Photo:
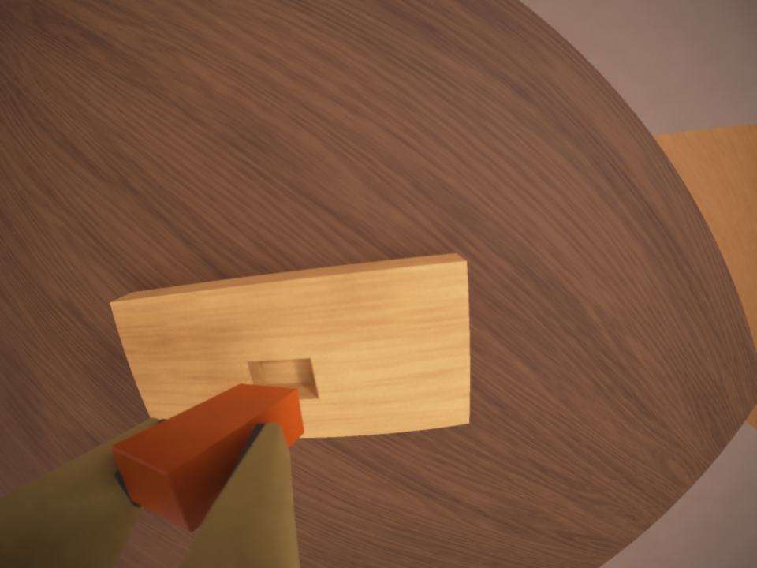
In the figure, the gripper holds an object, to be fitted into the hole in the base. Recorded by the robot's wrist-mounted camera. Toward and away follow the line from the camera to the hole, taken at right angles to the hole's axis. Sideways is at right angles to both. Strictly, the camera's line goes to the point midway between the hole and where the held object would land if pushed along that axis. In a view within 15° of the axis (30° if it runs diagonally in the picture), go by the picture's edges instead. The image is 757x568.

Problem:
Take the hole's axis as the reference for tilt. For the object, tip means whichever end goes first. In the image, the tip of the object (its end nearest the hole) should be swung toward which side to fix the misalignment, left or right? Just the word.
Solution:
left
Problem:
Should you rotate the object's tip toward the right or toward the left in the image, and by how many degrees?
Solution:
Toward the left, 19°
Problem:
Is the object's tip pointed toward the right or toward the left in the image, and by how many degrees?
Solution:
Toward the right, 19°
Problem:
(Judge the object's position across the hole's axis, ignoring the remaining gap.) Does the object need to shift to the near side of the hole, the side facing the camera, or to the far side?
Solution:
near
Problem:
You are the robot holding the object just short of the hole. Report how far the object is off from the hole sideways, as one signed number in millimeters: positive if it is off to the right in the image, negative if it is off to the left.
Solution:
+1 mm
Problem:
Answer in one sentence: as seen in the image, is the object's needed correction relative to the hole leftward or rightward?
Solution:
Its needed correction is leftward.
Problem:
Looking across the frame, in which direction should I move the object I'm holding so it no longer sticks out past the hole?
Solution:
To the left.
